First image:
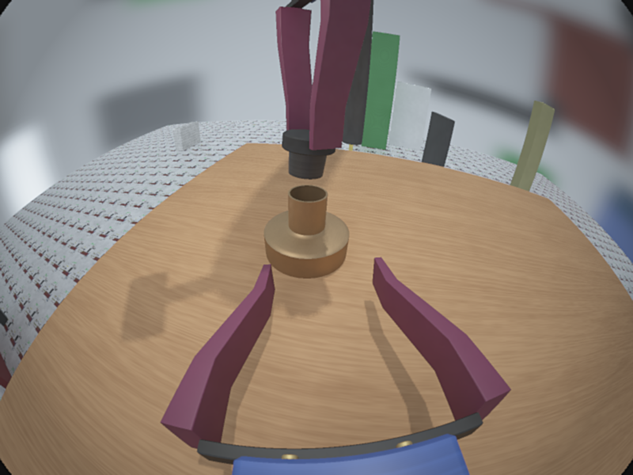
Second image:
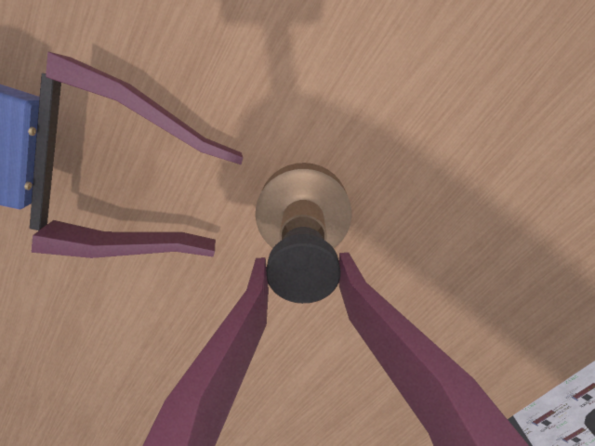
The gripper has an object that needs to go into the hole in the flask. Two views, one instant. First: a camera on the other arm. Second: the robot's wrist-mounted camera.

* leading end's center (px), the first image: [305, 173]
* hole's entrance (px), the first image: [307, 192]
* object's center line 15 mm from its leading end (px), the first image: [307, 154]
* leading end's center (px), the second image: [303, 245]
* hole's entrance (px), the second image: [303, 236]
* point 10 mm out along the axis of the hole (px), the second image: [302, 243]
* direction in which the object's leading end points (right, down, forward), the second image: [0.03, -0.47, 0.88]
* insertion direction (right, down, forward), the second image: [0.03, -0.40, 0.92]
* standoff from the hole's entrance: 17.3 mm
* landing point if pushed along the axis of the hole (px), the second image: [303, 233]
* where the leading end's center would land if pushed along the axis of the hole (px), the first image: [305, 193]
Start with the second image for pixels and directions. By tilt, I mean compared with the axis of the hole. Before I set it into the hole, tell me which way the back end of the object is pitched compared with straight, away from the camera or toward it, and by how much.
Away from the camera by 5°
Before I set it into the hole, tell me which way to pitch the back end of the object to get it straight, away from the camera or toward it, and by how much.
Toward the camera by 5°
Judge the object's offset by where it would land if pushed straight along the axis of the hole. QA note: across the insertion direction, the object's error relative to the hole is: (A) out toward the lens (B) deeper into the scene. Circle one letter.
A
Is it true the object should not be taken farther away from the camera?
No
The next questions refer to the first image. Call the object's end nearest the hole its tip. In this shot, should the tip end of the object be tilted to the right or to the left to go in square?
It should be tilted to the right.
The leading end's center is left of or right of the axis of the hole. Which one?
left
